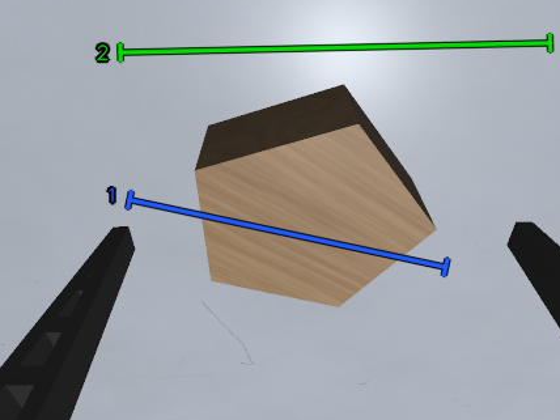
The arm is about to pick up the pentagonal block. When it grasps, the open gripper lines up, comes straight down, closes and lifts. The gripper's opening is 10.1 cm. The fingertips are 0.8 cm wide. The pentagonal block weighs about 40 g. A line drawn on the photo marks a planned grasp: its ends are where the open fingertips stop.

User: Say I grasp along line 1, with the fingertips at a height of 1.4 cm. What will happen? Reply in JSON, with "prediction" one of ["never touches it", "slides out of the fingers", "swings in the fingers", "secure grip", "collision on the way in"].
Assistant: {"prediction": "secure grip"}
